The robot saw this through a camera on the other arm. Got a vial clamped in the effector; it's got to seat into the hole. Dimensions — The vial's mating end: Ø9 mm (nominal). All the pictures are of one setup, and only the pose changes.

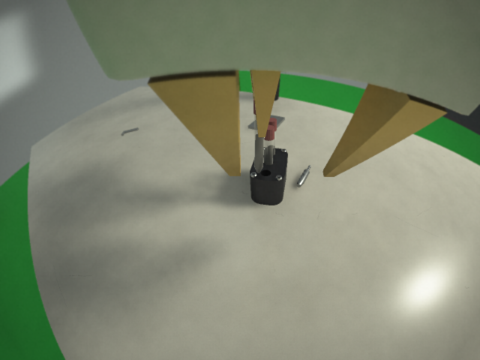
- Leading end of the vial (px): (258, 172)
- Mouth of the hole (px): (265, 172)
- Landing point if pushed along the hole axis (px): (258, 173)
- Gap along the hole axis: 1 mm

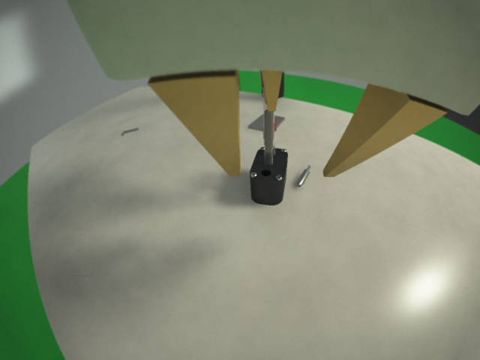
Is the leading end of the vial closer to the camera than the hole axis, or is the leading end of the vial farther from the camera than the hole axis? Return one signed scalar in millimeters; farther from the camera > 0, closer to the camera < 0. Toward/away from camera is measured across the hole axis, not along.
-2
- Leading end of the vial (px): (268, 153)
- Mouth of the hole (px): (265, 172)
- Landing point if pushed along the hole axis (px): (268, 174)
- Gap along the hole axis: 25 mm

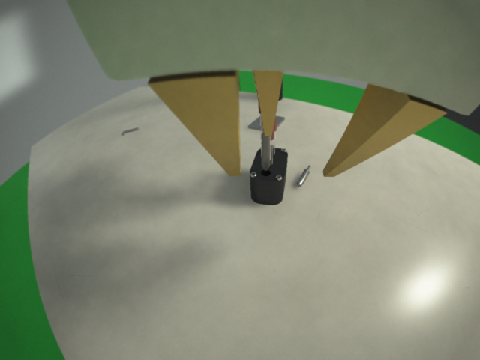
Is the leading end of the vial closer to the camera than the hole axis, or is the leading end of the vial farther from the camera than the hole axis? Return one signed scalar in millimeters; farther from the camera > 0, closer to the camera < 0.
2
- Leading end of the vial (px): (265, 170)
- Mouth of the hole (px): (265, 172)
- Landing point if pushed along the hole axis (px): (265, 171)
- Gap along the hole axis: 2 mm

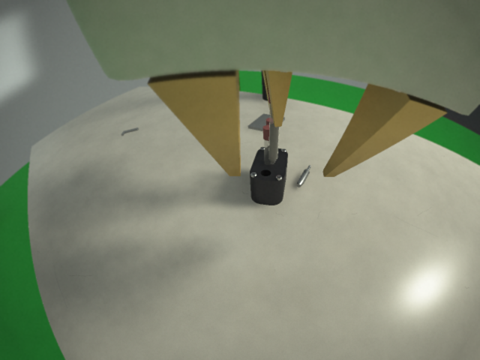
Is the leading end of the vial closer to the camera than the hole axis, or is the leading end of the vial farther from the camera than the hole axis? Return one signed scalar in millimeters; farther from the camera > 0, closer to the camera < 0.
1
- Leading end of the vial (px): (272, 163)
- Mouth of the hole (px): (265, 172)
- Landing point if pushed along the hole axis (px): (272, 172)
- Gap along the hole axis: 11 mm

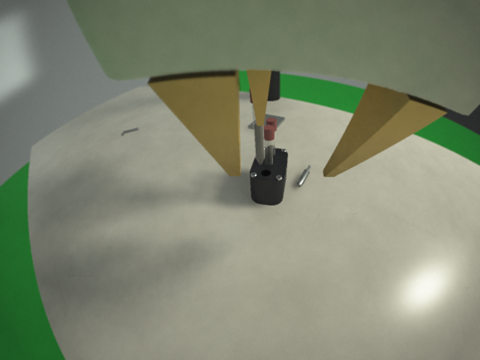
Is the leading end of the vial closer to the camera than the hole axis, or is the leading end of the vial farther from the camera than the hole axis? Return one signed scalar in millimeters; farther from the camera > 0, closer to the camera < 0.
1
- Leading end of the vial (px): (260, 164)
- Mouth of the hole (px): (265, 172)
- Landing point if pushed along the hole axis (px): (260, 172)
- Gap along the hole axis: 10 mm

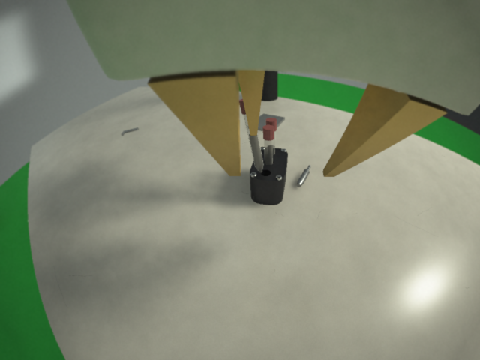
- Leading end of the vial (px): (260, 172)
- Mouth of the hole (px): (265, 172)
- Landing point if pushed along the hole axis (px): (260, 173)
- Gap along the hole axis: 1 mm

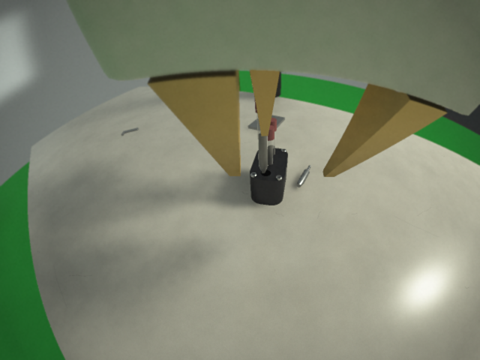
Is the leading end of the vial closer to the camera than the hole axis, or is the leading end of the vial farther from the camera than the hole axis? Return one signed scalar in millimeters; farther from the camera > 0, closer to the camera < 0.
0
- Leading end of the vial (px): (263, 172)
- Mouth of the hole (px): (265, 172)
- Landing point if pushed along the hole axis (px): (263, 173)
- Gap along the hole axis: 0 mm

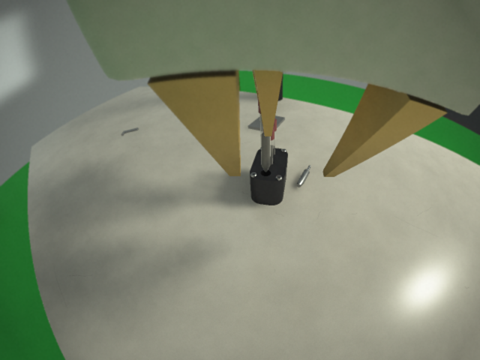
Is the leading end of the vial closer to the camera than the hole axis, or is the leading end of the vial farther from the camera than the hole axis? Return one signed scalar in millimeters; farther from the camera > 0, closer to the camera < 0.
0
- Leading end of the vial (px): (265, 171)
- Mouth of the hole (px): (265, 172)
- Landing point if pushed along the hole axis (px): (265, 172)
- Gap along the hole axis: 2 mm
